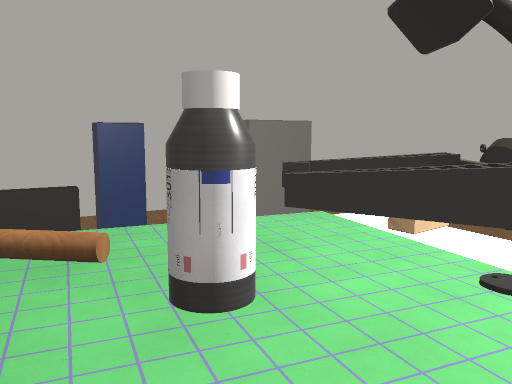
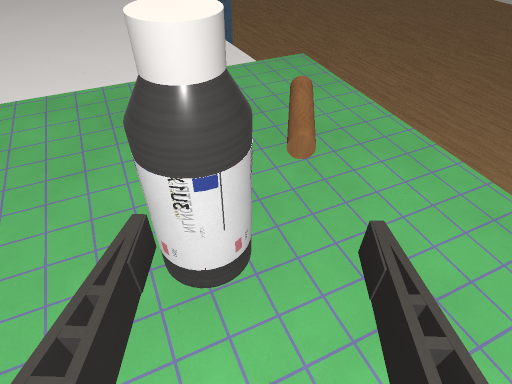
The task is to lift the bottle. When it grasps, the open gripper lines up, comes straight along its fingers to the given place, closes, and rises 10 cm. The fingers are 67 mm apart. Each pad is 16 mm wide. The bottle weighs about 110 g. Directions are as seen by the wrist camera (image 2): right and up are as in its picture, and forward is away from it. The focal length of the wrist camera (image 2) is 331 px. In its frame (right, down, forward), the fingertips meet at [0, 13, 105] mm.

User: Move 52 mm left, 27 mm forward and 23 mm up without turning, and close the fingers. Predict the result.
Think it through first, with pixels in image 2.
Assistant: Open fingertips: [42, 165] and [209, 170]
Their height above the table: 56 mm
Way in: a finger hits the bottle at [206, 217].
Answer: A finger hits the bottle on the way in.

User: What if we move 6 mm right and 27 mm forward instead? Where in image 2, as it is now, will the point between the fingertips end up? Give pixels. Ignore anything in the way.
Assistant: [273, 225]

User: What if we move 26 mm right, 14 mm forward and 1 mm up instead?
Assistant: [330, 226]

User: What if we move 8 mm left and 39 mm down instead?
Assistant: [230, 357]

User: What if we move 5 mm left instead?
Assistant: [241, 234]

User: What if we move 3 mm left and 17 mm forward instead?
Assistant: [248, 228]

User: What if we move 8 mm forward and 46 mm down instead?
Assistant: [257, 364]

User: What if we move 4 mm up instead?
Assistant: [257, 220]
